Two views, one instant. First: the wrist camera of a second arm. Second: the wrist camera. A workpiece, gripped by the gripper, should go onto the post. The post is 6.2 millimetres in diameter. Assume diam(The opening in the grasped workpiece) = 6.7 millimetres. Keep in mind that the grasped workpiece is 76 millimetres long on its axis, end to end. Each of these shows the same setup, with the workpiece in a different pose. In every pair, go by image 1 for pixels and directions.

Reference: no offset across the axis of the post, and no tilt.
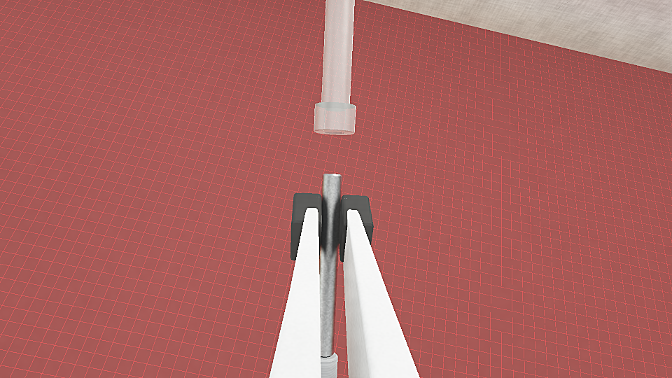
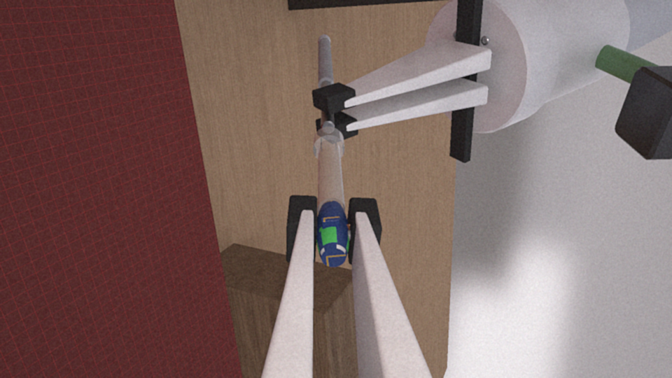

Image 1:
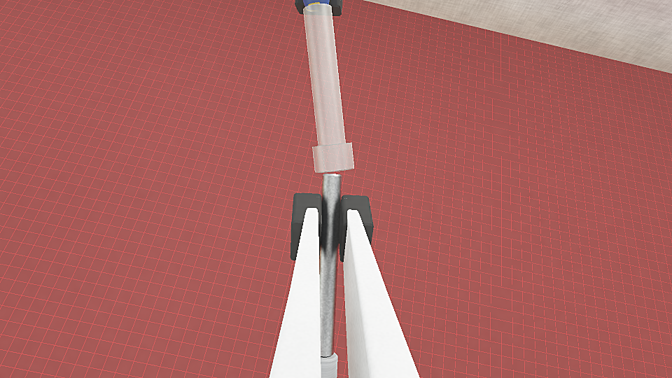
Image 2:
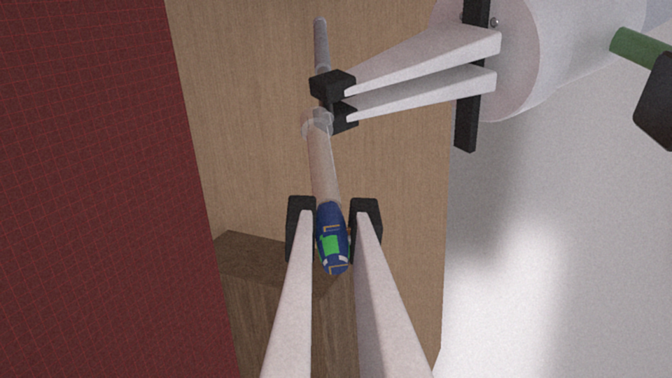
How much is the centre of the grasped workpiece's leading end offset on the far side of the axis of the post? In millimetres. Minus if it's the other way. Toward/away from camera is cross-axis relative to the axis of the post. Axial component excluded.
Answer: +4.6
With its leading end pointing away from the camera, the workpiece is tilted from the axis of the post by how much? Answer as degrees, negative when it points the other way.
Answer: +4
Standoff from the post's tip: 1.2 mm

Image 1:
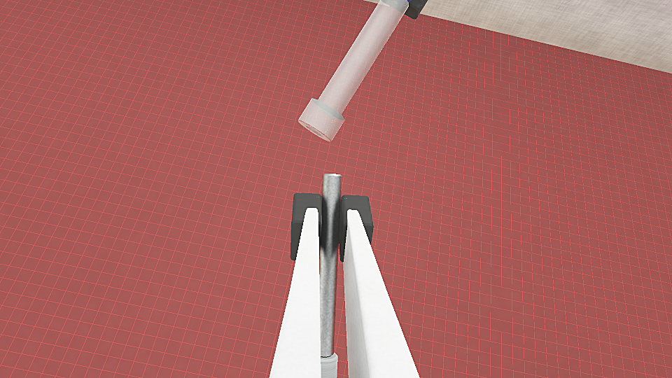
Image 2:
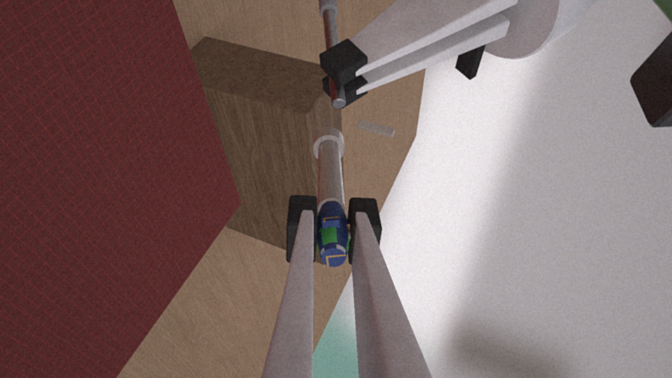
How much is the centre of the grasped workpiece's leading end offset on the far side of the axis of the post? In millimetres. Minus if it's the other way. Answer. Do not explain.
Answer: +5.7
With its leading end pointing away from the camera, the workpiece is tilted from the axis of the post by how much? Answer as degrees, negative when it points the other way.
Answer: -2
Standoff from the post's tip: 13.7 mm

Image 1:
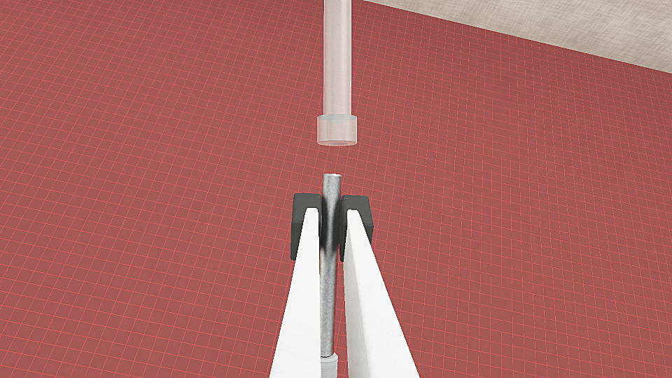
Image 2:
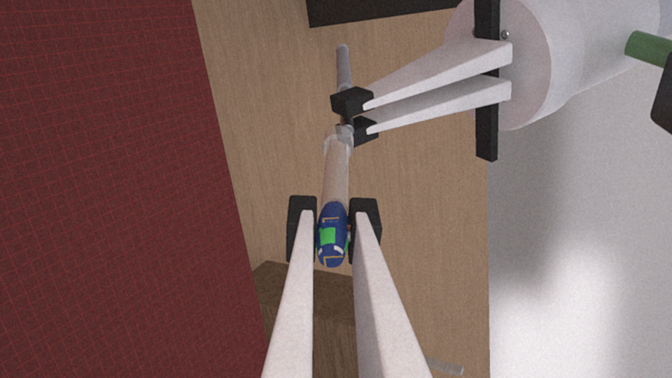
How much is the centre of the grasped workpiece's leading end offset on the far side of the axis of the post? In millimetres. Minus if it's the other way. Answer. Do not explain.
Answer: +3.9
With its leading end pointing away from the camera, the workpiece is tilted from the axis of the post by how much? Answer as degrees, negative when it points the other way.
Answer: -2
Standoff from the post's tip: 9.9 mm
